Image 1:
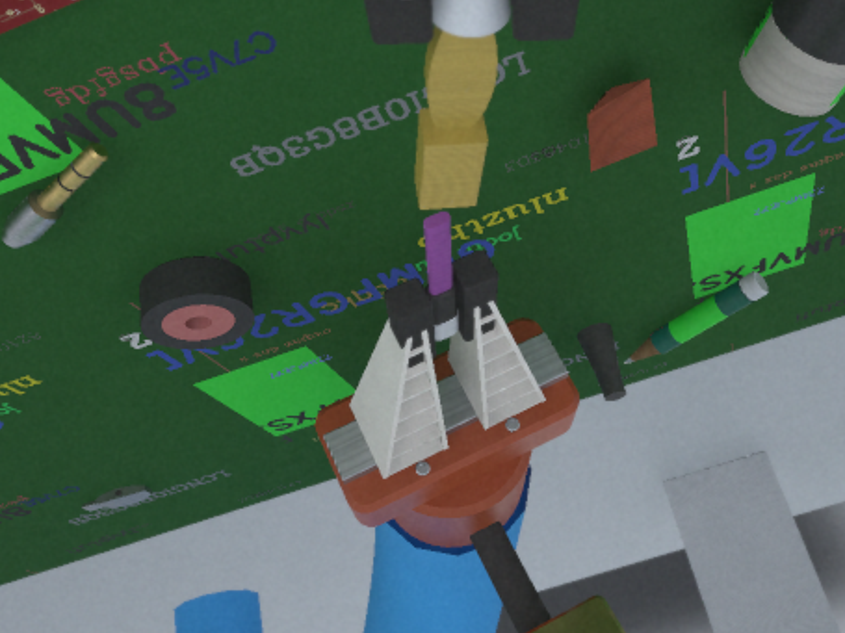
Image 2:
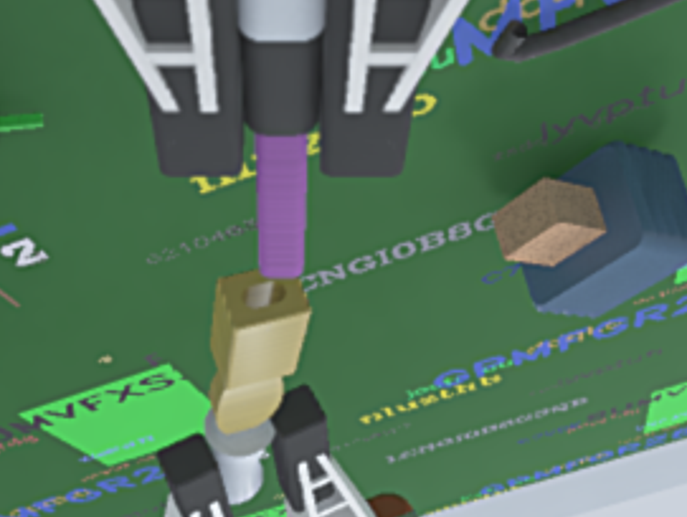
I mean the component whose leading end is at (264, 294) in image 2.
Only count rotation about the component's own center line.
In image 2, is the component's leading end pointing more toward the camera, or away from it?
Toward
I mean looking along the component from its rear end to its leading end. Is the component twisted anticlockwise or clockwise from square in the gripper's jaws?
Anticlockwise
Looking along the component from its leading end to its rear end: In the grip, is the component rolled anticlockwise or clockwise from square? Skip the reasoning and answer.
Clockwise
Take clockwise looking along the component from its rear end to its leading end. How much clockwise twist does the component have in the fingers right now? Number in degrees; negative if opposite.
-7.6
